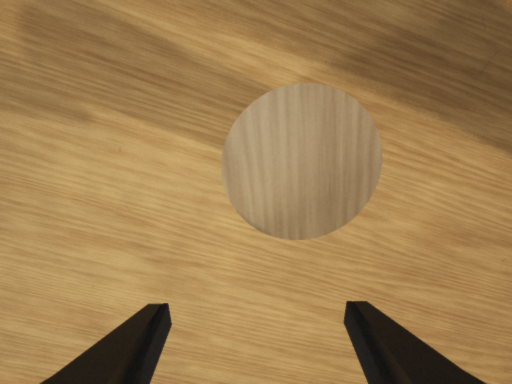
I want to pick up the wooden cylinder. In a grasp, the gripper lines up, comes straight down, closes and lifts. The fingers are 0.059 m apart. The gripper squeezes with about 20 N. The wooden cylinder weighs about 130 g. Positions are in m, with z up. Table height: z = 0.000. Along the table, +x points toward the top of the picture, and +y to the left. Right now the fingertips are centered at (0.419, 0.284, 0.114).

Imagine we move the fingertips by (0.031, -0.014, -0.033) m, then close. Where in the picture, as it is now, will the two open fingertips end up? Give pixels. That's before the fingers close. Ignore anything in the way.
(220, 193) and (360, 192)

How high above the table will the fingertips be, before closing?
0.081 m

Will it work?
Yes.
